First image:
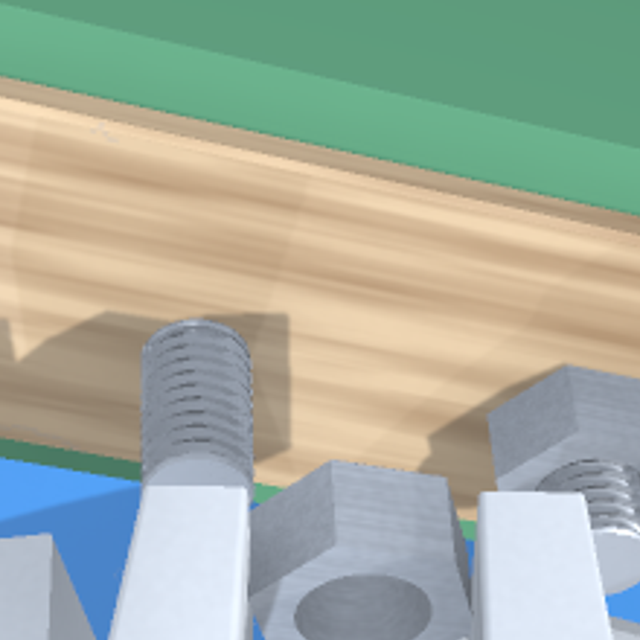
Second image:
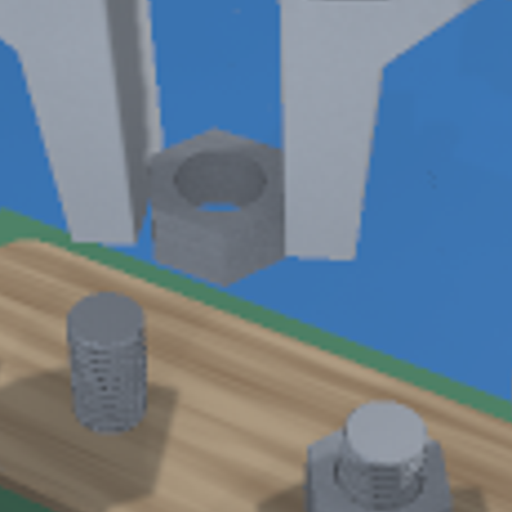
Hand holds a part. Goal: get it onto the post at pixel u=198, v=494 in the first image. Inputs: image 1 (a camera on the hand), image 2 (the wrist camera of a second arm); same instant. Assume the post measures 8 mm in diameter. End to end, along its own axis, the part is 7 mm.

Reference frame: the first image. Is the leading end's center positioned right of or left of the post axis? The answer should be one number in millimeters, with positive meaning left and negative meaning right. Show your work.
Leading end at [356, 527], post at [198, 494]
Gap along the axis ≈ 7.9 mm
Pushed straight on, it lands at [349, 434]
Its miss has a component of 154.0 px right
Scale that way ≈ 15.0 px/mm
Offset = 154.0 / 15.0 = 10.3 mm
=> -10.3
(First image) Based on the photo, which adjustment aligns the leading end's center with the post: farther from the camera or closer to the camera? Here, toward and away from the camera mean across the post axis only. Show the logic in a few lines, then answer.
The first image: leading end at [356, 527], post at [198, 494]
The second image: leading end at [218, 233], post at [105, 318]
Let g be the gap along the axis, d the offset away from the first image's camera, and s the offset to the right in the first image
s ≈ 10.3 mm
In the first image it looks 2.2 mm out along the axis: 0.76 g + 0.65 d - 0.03 s = 2.2
In the second image it looks 7.5 mm out along the axis: 0.7 g - 0.69 d - 0.18 s = 7.5
Solving: g = 8.0 mm, d = -5.5 mm
=> farther
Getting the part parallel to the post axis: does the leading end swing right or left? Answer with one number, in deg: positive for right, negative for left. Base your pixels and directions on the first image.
0
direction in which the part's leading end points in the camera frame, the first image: [-0.03, -0.79, 0.61]
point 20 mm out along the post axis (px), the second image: [97, 157]
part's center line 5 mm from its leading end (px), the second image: [219, 194]
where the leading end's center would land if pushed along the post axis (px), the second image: [217, 293]
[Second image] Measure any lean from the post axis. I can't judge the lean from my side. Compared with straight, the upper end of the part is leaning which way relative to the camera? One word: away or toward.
toward
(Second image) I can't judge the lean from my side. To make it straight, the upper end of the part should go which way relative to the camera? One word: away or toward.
away
